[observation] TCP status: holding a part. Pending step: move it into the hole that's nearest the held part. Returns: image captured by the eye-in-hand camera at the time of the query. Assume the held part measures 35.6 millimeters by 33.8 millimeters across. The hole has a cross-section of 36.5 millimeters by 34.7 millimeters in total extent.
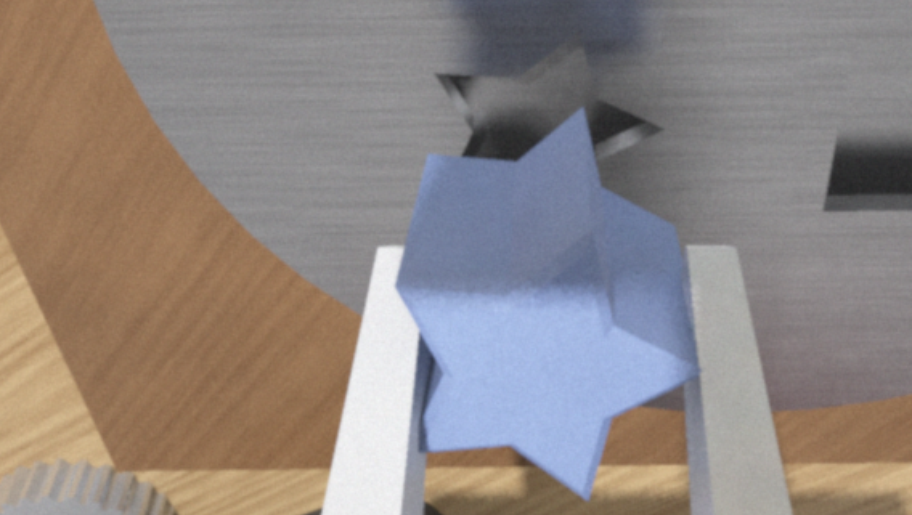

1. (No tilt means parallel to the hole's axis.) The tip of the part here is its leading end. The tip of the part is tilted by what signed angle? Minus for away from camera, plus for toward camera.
-17.1°
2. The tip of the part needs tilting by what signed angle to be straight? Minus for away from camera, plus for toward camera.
+17.1°
